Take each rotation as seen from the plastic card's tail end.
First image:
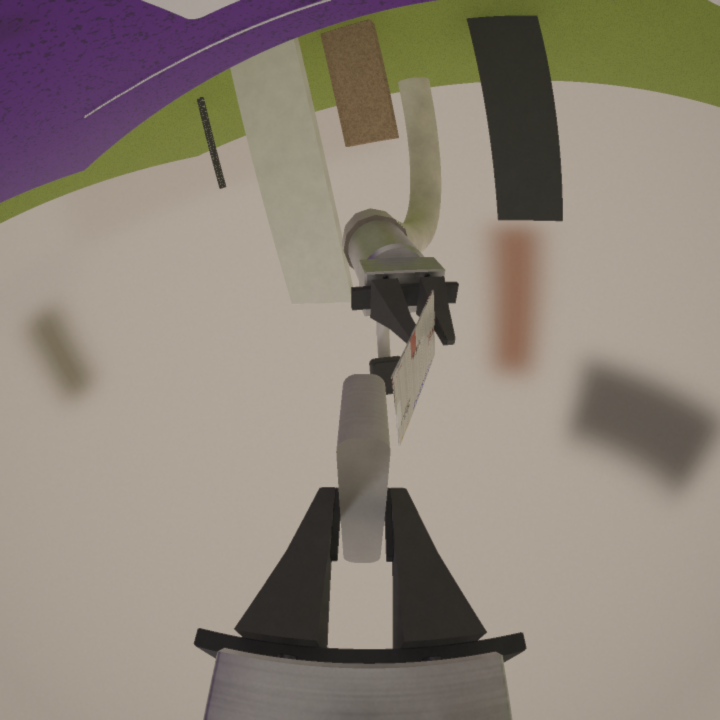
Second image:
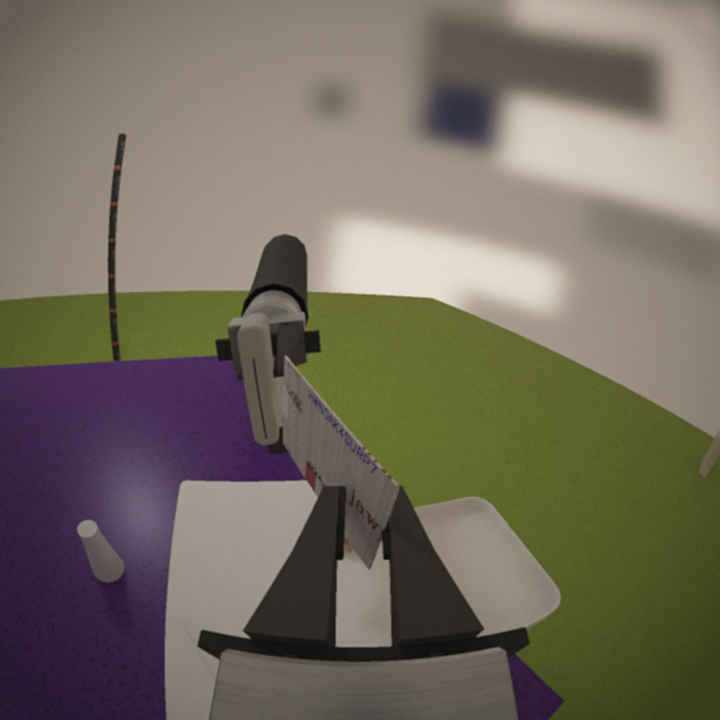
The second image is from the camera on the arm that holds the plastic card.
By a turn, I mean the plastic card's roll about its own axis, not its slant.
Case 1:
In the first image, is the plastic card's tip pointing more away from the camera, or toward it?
Toward
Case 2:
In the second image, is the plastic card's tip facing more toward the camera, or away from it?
Away
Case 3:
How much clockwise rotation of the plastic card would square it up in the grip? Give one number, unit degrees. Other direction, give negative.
-10
